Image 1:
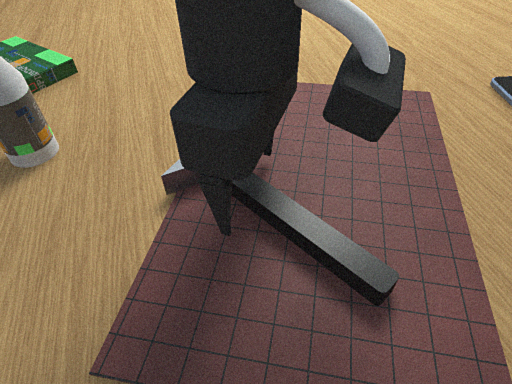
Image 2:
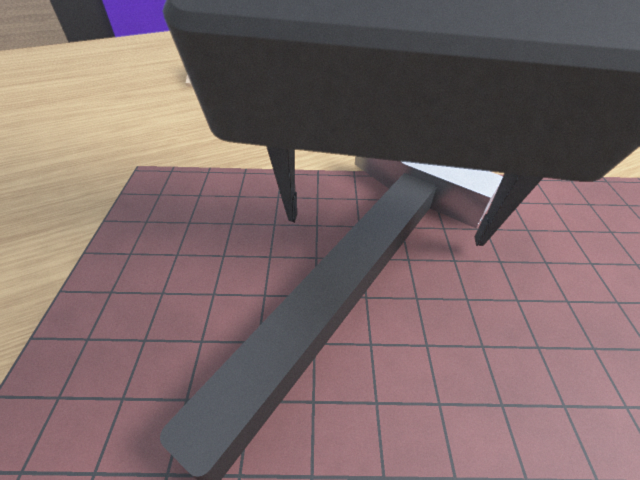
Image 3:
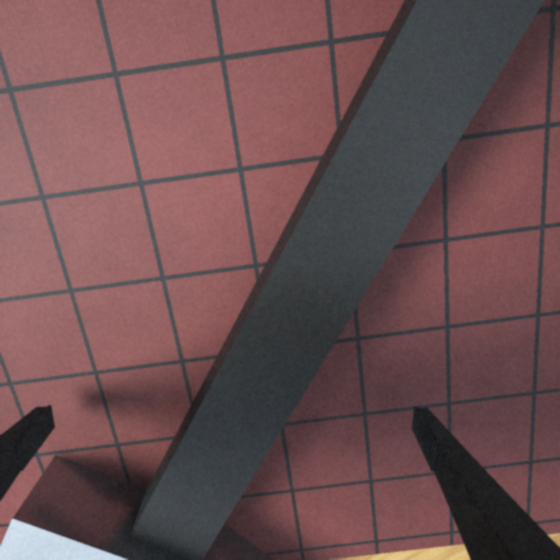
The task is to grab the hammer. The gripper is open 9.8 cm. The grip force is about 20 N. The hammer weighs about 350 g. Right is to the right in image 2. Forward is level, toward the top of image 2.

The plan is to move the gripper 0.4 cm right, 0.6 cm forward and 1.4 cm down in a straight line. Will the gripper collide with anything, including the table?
Yes.
